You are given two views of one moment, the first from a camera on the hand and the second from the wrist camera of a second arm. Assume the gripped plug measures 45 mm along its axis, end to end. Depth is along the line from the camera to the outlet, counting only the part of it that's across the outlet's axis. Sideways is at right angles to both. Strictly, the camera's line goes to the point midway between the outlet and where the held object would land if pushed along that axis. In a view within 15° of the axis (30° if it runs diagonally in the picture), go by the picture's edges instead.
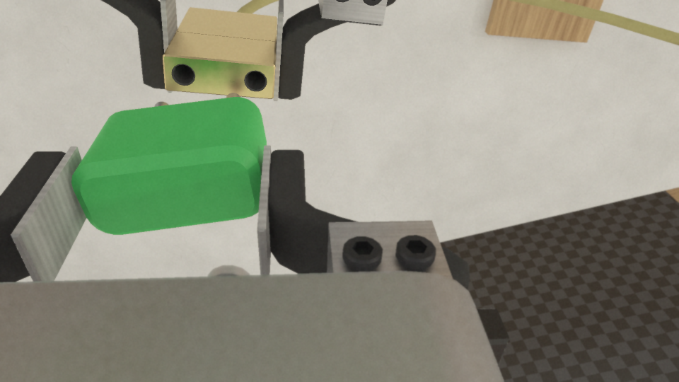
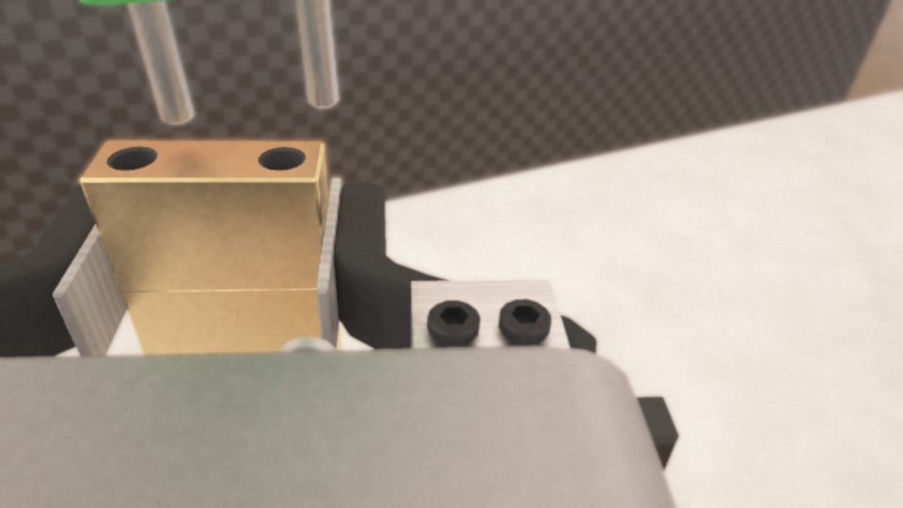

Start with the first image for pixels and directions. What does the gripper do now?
Swing the gripped plug's back end 2° away from the camera, pivoting on its leading end. Roll it 12° clockwise, as seen from its back end. Move the gripped plug 3.4 mm right and 7.4 mm towards the camera. Then push it straight in.

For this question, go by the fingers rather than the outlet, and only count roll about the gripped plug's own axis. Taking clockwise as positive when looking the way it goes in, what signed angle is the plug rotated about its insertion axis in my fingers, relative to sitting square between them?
-7°

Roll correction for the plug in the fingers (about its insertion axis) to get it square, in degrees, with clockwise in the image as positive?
7°

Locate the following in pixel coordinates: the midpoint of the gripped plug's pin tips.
(198, 103)

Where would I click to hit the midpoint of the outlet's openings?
(219, 78)

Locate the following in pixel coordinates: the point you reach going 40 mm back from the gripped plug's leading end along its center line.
(174, 185)

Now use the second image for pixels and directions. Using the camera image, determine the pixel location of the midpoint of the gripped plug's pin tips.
(252, 110)

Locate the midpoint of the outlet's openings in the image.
(208, 158)

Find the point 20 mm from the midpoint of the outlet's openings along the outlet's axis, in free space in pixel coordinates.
(173, 1)

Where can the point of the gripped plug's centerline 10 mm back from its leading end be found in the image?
(239, 38)

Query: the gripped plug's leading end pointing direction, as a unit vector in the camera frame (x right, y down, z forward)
[-0.03, 0.76, 0.65]

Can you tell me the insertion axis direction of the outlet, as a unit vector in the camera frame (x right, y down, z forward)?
[-0.04, 0.78, 0.62]

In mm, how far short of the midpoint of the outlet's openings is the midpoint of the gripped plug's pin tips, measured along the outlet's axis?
3.8 mm

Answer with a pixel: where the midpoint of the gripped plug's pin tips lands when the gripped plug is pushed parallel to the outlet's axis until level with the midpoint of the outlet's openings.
(256, 135)

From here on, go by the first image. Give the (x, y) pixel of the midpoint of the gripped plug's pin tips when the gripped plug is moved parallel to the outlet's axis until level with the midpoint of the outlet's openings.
(200, 97)

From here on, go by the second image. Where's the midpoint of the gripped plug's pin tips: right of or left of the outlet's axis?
right

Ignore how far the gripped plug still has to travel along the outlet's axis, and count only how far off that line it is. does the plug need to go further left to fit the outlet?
yes

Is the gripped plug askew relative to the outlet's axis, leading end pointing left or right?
right

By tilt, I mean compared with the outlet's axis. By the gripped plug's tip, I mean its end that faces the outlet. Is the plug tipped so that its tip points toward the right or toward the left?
Its tip points toward the right.
